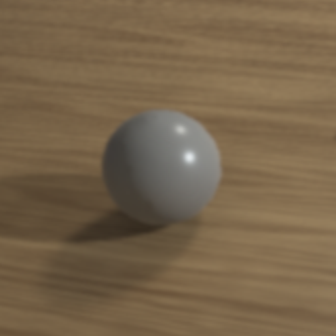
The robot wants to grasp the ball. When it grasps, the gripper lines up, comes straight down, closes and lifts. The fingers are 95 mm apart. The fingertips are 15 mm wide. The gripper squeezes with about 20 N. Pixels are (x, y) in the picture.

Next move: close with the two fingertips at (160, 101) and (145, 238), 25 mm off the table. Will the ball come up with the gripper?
Yes.
